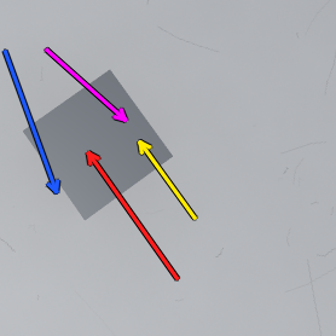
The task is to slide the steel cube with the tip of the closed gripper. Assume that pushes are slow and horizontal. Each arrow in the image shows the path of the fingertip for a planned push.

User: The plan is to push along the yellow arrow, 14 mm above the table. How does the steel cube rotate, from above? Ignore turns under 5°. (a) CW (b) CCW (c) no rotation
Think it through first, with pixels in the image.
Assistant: The push goes from [194, 217] to [140, 142].
In the image, it goes mostly up.
The center of mass is at [97, 146].
The push's line passes right of the center of mass.
Pushing up, right of the center of mass, turns it counterclockwise.
Answer: b
